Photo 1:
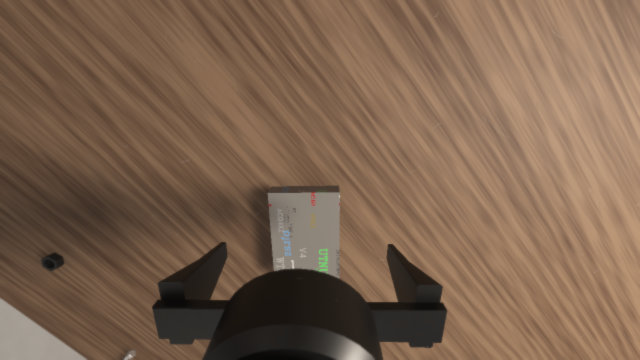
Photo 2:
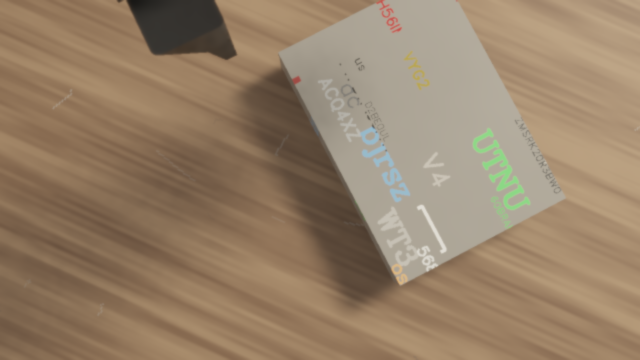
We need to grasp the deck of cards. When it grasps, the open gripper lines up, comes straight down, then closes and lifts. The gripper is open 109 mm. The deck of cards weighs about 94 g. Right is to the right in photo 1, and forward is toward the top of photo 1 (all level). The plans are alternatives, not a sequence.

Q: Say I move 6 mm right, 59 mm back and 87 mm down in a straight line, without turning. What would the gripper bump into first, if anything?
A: Nothing

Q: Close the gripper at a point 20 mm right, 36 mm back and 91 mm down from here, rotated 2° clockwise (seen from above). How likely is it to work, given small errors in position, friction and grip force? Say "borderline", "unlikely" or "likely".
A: unlikely

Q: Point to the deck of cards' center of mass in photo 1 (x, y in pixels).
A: [305, 233]
